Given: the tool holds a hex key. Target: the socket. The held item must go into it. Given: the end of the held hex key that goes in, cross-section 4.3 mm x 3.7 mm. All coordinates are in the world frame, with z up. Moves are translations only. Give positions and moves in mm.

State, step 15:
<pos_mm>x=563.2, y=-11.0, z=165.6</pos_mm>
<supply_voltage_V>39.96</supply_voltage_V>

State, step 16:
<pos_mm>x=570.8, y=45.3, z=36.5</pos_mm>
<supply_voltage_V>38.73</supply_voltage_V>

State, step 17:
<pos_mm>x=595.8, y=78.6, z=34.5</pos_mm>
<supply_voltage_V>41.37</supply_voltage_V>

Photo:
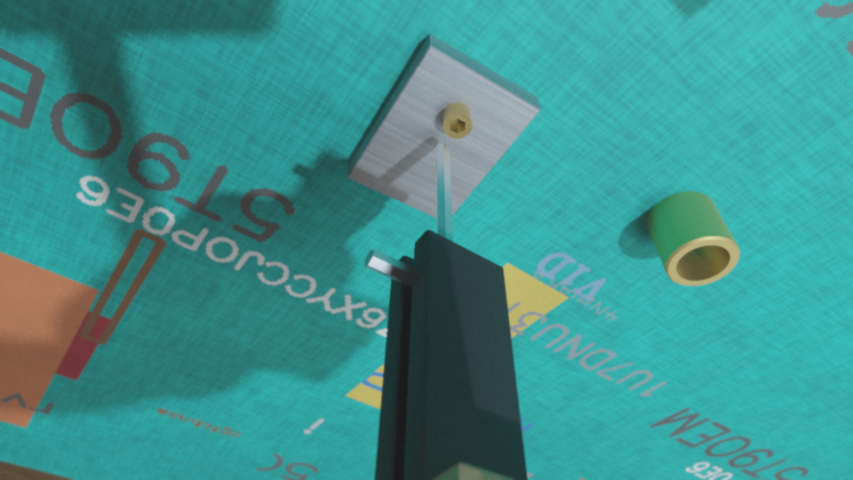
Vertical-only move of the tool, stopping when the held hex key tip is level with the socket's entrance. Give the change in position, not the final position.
x=0.0, y=0.0, z=-1.2
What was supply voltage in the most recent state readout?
41.37 V
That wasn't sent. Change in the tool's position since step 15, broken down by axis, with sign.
x=32.6, y=89.6, z=-131.1
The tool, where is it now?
x=595.8, y=78.6, z=34.5
